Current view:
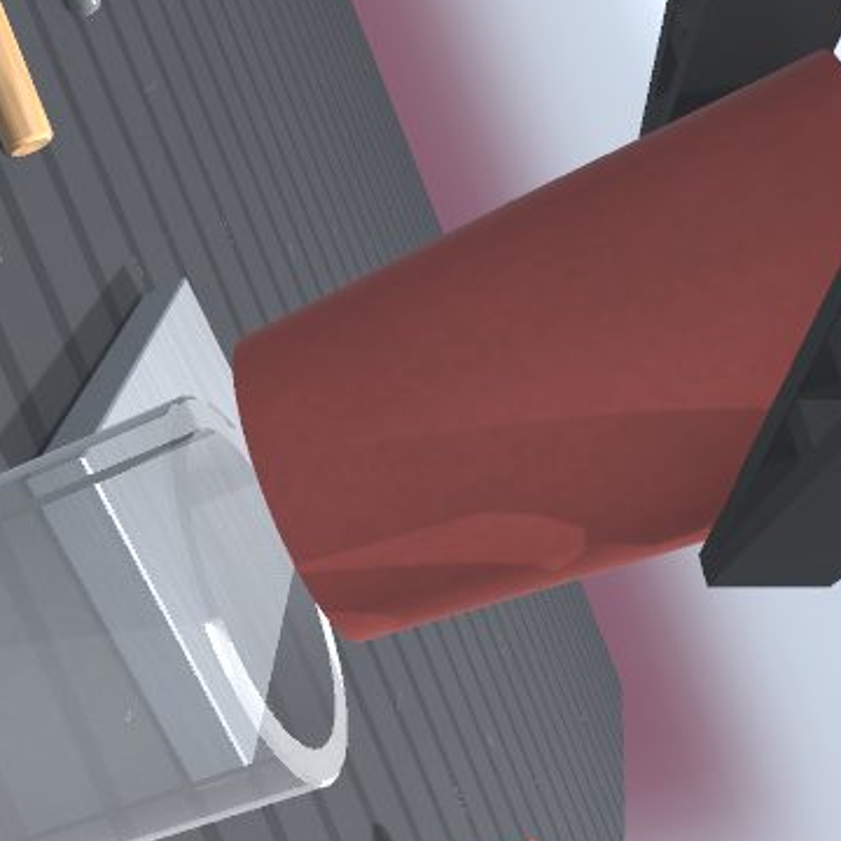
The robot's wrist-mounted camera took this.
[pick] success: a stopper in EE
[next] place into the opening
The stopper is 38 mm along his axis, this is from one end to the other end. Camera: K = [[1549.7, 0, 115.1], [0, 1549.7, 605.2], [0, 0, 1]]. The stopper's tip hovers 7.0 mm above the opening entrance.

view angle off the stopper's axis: 77°
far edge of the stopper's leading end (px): (338, 479)
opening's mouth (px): (265, 586)
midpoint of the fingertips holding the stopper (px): (715, 396)
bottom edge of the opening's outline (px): (325, 744)
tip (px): (305, 488)
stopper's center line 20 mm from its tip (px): (598, 372)
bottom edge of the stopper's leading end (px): (363, 640)
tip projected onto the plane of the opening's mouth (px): (212, 524)

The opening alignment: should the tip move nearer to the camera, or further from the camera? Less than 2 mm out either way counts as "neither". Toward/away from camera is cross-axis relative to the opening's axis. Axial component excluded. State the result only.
further

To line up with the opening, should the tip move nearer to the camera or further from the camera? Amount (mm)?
7 mm further

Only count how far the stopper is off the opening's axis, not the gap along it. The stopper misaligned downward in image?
No

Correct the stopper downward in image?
Yes
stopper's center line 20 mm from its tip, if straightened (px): (598, 372)
